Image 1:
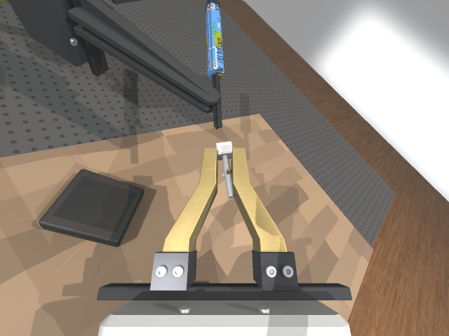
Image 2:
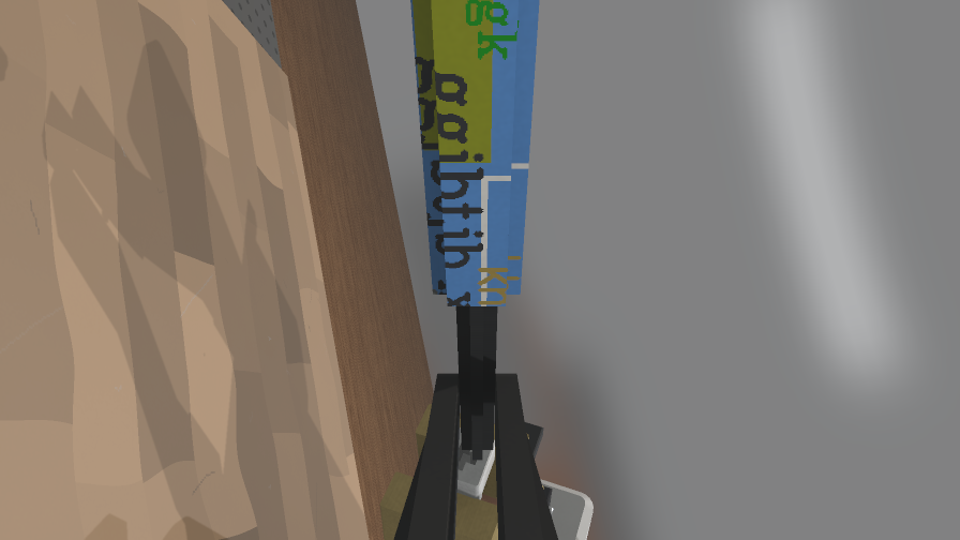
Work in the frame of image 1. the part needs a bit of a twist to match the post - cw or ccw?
cw
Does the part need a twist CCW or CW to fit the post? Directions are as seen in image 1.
It needs a 19.9° twist CW.
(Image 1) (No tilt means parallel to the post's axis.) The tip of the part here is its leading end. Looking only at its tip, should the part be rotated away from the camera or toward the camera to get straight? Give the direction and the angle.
Away from the camera, 1.8°
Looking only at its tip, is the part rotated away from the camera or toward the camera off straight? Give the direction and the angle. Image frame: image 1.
Toward the camera, 1.8°
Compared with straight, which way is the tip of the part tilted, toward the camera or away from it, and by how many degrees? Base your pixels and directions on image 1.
Toward the camera, 1.8°
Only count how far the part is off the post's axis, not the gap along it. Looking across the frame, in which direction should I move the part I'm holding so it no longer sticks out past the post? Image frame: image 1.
To the left.
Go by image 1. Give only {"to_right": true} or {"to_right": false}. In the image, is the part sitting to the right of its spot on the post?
{"to_right": true}
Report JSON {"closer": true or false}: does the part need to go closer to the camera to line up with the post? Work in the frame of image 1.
{"closer": true}
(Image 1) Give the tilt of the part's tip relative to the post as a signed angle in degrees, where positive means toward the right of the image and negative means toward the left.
-4.8°
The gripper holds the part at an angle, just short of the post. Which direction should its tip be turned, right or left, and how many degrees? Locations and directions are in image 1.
Right, 4.8 degrees
